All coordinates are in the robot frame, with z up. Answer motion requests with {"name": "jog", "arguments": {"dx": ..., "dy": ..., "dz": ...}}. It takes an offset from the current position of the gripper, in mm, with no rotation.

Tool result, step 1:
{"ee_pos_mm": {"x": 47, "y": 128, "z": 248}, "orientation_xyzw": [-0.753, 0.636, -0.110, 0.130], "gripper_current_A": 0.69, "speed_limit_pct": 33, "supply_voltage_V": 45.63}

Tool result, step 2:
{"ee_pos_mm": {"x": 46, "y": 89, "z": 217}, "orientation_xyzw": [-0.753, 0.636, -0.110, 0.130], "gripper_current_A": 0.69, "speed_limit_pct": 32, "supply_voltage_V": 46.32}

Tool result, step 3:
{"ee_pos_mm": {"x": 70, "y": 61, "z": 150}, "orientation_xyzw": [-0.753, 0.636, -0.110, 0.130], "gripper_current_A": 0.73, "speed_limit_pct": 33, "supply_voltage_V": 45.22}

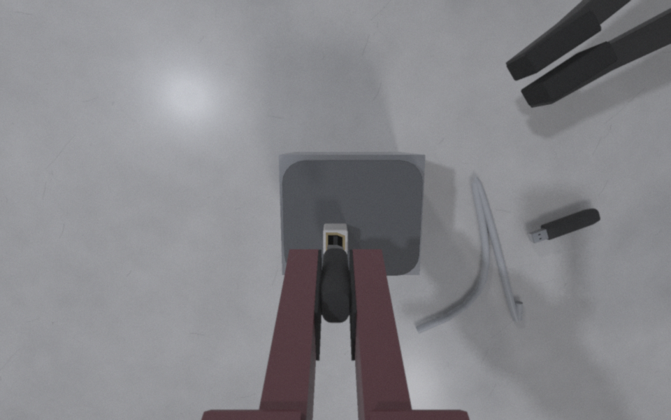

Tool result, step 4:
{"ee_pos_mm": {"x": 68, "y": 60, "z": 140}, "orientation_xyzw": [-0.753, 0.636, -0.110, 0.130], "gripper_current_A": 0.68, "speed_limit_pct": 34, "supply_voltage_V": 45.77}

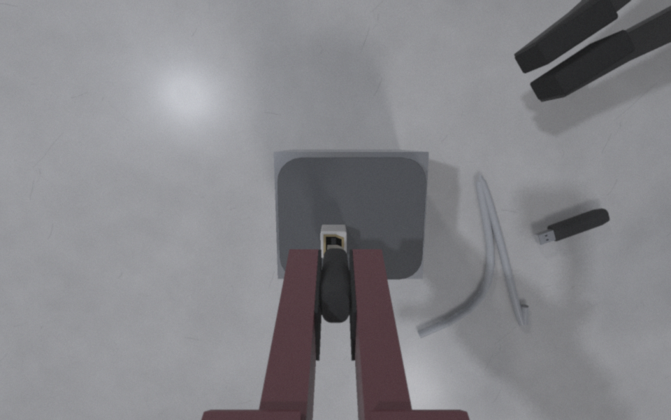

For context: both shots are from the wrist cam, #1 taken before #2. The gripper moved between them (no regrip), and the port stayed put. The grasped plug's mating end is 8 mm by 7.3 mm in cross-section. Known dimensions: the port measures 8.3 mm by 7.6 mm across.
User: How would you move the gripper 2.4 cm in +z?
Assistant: {"name": "jog", "arguments": {"dx": 0, "dy": 0, "dz": 24}}
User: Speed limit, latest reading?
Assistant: 34%
